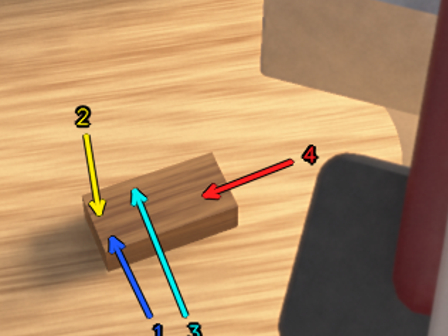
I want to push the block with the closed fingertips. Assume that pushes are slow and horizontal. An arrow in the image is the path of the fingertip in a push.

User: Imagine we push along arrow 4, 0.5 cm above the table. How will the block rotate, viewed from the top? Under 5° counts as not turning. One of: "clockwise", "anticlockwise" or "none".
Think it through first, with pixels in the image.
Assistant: The push goes from [291, 161] to [205, 195].
In the image, it goes mostly left.
The center of mass is at [160, 211].
The push's line passes through the center of mass.
Pushing left, through the center of mass, slides it with almost no turn.
Answer: none
